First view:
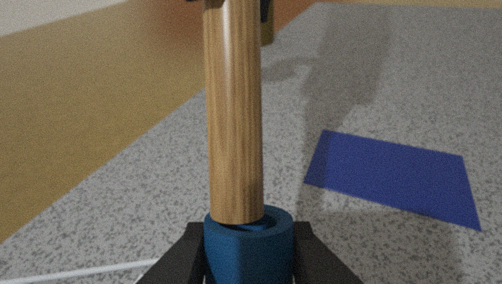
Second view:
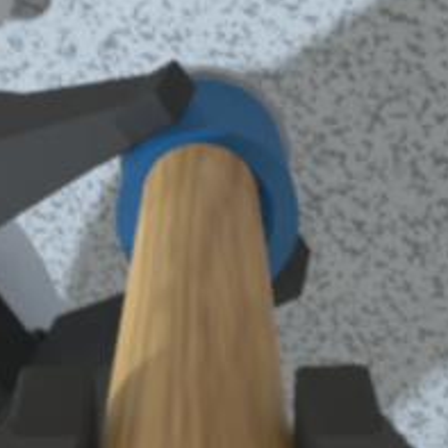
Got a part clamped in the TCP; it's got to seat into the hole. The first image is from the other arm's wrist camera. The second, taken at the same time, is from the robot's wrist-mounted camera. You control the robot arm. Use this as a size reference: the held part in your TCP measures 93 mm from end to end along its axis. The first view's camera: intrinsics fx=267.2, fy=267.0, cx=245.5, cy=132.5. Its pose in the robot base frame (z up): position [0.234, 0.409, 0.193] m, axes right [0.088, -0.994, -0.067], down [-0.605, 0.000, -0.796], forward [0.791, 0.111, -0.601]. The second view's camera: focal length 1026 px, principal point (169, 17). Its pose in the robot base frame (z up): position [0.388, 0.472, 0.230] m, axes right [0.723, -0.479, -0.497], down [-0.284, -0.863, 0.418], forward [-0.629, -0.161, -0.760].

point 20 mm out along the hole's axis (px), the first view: (248, 155)
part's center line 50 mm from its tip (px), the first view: (232, 55)
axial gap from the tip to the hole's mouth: 1 mm
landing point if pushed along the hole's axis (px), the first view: (237, 216)
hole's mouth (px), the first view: (248, 217)
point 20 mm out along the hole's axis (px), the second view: (210, 275)

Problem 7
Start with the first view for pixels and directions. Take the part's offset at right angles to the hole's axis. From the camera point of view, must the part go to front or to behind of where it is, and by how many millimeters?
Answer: To front, 1 mm

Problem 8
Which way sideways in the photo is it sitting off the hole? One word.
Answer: left

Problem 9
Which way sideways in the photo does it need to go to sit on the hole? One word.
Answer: right

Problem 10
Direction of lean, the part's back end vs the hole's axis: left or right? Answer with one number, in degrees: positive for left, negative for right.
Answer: 1

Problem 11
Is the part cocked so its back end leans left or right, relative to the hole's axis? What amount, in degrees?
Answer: left, 1 deg
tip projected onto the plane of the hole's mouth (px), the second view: (200, 195)
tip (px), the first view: (237, 213)
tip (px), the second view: (200, 198)
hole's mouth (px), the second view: (207, 218)
